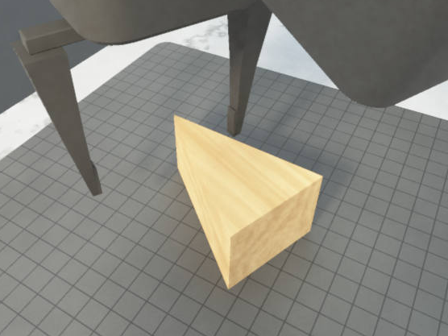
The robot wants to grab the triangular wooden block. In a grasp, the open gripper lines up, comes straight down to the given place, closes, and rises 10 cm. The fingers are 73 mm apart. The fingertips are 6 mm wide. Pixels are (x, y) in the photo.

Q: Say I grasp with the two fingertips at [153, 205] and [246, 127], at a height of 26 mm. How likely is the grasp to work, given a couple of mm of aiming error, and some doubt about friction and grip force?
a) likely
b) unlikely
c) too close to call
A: a
